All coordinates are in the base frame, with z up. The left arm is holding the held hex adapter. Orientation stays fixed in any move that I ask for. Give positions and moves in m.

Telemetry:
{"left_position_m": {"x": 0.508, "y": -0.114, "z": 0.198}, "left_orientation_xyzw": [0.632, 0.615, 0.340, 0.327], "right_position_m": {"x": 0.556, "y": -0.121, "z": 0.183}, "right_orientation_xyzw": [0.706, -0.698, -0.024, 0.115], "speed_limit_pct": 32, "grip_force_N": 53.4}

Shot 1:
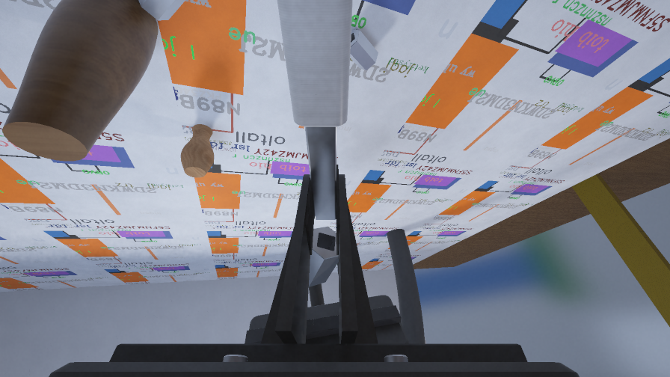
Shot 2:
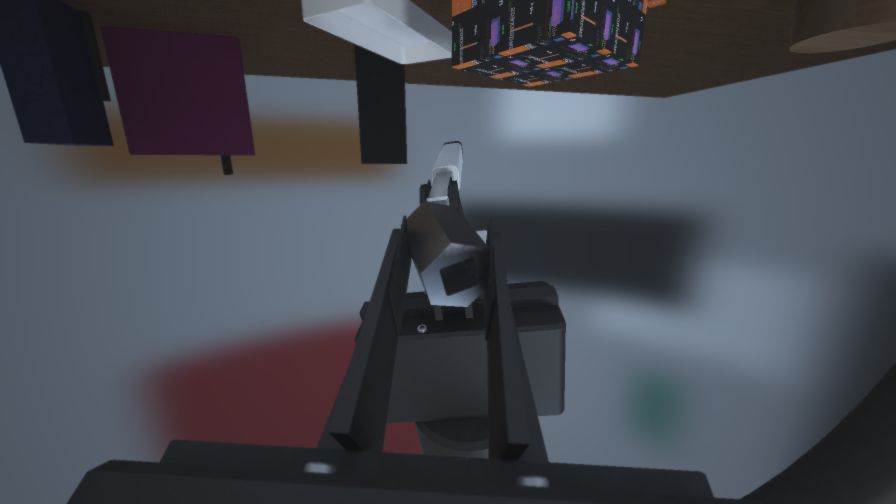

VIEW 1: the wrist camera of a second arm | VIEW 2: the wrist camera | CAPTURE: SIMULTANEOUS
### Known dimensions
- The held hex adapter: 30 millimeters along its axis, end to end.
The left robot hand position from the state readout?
{"x": 0.508, "y": -0.114, "z": 0.198}

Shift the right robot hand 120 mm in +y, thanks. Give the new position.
{"x": 0.556, "y": -0.001, "z": 0.183}
